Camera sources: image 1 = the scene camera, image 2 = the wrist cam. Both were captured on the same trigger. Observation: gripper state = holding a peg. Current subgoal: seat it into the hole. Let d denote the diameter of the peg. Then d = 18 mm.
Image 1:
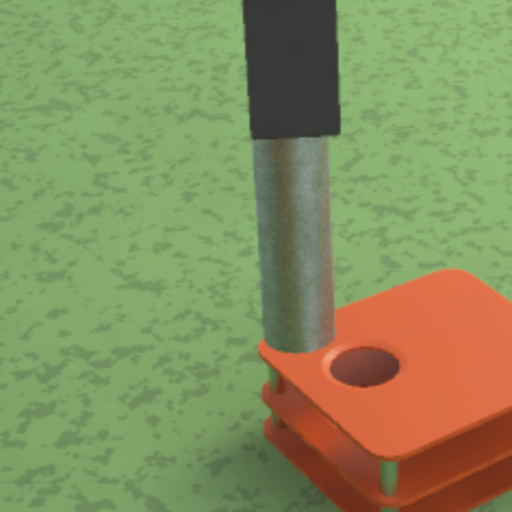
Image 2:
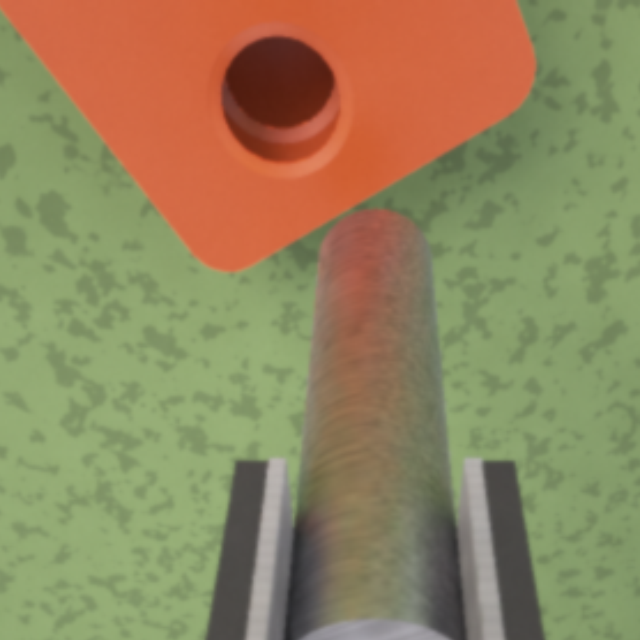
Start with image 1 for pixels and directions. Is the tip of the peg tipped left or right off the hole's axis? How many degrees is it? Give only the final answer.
0°

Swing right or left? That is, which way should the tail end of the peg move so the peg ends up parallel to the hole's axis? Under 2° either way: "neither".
neither

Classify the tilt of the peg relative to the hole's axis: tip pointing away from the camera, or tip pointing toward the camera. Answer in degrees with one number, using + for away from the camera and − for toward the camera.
-5

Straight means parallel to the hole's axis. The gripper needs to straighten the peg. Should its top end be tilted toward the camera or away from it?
toward

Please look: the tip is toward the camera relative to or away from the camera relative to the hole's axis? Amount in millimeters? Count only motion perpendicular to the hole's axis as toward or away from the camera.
14.1 mm toward

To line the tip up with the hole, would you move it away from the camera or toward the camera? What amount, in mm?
14.1 mm away
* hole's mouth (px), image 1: (364, 363)
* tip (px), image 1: (299, 335)
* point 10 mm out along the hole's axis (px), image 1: (364, 332)
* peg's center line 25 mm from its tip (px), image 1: (295, 246)
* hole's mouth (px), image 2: (281, 105)
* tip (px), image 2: (375, 264)
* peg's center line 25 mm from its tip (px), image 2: (375, 356)
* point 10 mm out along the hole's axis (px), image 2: (281, 130)
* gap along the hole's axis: 19.2 mm
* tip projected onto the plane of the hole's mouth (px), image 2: (365, 208)
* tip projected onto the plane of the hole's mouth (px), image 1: (302, 398)

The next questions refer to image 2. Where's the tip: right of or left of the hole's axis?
right
